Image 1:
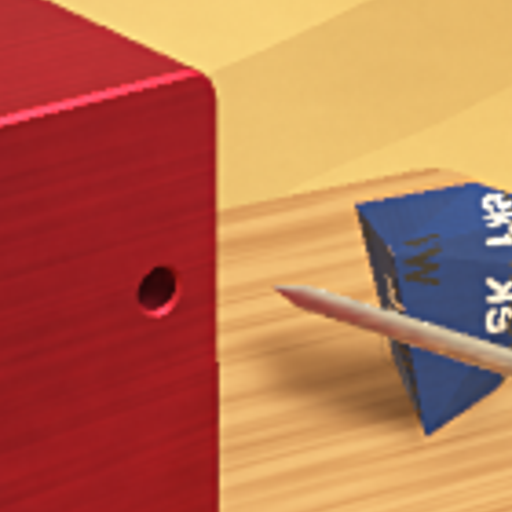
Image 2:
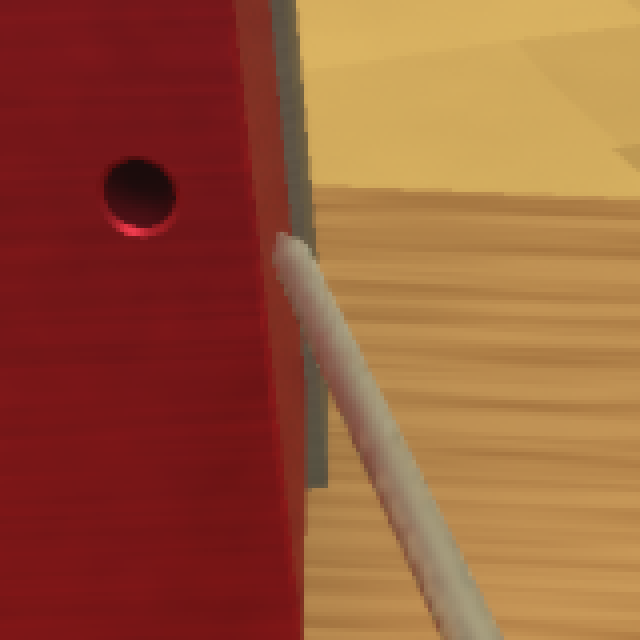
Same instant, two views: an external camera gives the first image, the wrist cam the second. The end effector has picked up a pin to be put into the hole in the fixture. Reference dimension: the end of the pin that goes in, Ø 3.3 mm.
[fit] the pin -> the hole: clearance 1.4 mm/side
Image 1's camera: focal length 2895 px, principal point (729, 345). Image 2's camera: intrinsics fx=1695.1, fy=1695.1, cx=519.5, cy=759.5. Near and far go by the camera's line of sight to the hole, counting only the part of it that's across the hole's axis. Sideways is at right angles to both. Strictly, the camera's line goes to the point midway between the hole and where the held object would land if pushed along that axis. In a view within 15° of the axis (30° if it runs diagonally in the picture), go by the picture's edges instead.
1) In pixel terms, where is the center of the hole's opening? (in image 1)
(159, 290)
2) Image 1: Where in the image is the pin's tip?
(274, 287)
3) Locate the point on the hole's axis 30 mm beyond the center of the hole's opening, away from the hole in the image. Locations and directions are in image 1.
(310, 373)
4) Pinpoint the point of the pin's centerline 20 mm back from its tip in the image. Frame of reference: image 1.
(399, 327)
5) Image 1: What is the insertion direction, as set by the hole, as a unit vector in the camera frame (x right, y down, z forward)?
[-0.73, -0.35, 0.59]
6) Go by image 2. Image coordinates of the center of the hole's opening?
(139, 197)
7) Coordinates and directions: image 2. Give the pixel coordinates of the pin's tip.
(280, 234)
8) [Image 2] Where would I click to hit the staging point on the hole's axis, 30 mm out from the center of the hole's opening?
(105, 372)
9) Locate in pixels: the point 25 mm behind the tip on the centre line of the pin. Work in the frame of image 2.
(346, 372)
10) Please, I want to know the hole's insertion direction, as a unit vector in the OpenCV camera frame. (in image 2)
[-0.09, -0.67, 0.74]
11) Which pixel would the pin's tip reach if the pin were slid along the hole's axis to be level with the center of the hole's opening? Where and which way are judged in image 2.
(282, 194)
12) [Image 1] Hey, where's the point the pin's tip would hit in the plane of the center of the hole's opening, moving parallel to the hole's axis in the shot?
(235, 267)
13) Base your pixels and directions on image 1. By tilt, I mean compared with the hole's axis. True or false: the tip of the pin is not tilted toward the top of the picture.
True
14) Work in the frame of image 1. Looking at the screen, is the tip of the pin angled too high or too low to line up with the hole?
Too low
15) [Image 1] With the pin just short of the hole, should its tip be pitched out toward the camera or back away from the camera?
Back away from the camera
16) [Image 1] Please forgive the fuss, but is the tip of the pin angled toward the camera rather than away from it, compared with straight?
Yes
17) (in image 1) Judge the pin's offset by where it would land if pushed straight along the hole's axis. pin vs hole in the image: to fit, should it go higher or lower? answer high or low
low
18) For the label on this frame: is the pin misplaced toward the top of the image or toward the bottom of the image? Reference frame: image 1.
Top
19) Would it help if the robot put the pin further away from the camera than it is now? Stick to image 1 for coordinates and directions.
No
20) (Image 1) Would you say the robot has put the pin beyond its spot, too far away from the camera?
Yes
